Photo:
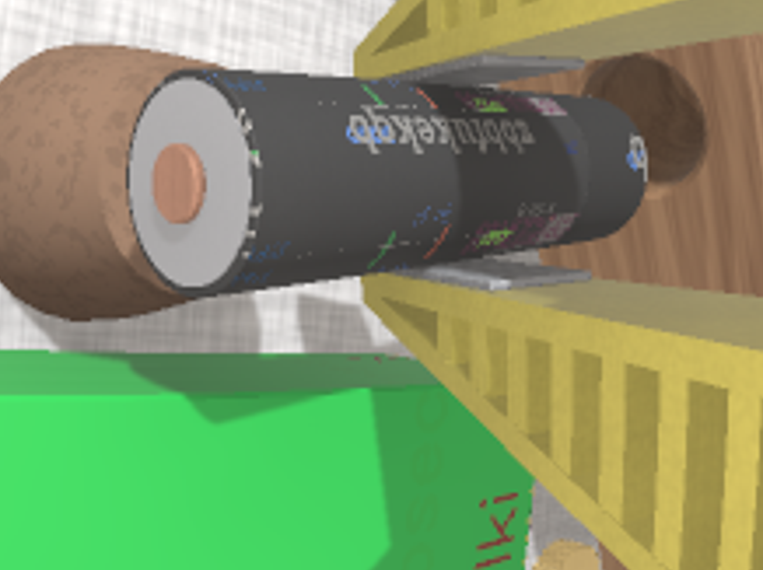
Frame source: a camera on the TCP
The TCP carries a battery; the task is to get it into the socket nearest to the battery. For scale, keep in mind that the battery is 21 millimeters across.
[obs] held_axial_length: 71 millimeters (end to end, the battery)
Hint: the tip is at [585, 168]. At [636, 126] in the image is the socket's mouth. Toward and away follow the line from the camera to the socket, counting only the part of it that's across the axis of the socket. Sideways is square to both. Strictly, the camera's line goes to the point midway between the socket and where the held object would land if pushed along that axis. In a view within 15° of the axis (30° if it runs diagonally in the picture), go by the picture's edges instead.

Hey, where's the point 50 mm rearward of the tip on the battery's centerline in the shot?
[341, 177]

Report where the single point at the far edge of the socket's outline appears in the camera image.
[591, 160]

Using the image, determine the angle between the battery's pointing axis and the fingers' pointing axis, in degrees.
68.7°

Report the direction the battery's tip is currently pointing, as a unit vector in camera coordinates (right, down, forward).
[0.70, -0.04, 0.71]

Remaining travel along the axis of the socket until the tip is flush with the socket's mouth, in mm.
17.0 mm

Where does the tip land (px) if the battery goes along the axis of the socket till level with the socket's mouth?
[635, 131]

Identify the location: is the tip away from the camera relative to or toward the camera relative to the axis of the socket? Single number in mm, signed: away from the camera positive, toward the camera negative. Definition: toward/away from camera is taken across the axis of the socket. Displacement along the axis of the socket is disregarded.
0.7

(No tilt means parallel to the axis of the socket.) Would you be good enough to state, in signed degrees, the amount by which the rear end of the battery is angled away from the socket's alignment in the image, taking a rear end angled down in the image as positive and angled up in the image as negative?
-16.7°

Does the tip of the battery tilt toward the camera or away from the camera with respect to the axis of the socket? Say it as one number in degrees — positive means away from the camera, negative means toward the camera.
10.7

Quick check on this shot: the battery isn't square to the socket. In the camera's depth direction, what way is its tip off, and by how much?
Away from the camera, 10.7°

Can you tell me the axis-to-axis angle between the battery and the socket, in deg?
19.7°
